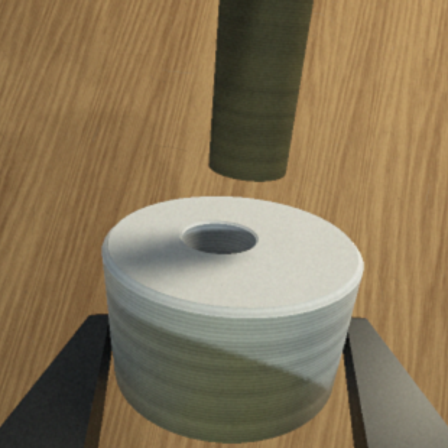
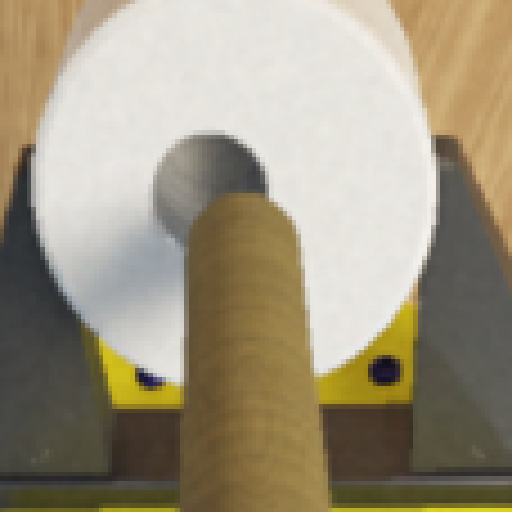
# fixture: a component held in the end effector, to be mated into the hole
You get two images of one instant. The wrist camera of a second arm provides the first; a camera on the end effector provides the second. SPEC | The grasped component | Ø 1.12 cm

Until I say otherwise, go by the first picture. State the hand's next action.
Move the component 3.5 mm left and 1.2 mm away from the camera. Then slide it straight in.

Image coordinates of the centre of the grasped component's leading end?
[247, 168]

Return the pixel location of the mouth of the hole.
[219, 236]

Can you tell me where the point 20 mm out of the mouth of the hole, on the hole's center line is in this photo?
[226, 98]

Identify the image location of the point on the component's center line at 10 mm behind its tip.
[255, 91]

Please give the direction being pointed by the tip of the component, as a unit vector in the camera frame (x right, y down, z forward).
[-0.09, 0.79, 0.60]

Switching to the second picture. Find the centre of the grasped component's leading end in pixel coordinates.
[243, 252]

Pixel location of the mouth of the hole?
[210, 195]

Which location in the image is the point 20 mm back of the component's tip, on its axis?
[247, 346]

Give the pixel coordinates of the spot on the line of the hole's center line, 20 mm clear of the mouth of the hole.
[203, 278]

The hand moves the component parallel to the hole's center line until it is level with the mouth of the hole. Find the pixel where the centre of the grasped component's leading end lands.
[245, 207]

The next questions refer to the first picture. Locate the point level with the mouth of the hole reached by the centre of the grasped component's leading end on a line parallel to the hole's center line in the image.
[241, 241]

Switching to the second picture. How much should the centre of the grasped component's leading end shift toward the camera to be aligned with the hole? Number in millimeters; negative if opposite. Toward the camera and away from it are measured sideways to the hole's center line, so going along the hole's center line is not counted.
0.9

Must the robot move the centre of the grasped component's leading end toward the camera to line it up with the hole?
yes
